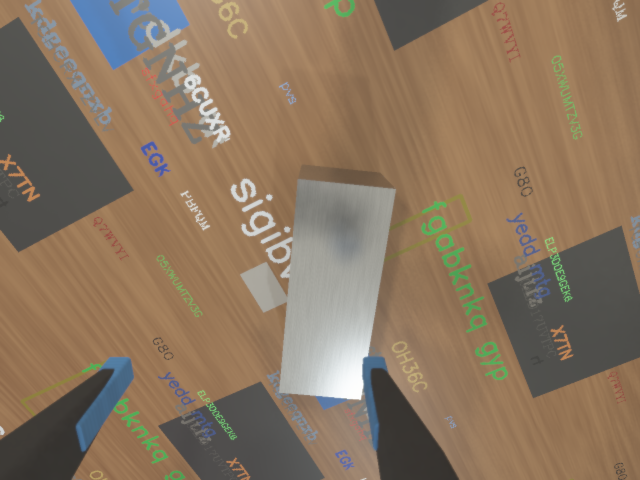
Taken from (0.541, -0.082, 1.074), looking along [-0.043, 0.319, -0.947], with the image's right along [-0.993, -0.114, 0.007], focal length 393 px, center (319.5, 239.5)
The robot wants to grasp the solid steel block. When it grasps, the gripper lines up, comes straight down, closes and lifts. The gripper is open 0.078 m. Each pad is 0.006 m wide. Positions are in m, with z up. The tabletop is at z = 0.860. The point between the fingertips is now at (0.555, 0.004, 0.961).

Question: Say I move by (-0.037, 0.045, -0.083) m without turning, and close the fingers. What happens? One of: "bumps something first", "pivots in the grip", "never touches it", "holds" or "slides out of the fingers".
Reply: pivots in the grip

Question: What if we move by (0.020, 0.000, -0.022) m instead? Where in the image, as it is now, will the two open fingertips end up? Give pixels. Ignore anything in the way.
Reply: (106, 327) and (305, 327)

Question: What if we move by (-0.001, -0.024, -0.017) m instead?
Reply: (152, 283) and (367, 283)

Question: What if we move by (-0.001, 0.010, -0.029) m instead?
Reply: (166, 344) and (352, 344)

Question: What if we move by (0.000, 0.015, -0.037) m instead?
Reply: (171, 342) and (347, 342)

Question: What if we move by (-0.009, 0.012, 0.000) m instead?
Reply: (160, 398) and (382, 397)

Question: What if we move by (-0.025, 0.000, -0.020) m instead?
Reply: (219, 341) and (418, 340)

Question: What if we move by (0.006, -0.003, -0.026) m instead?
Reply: (146, 319) and (341, 319)
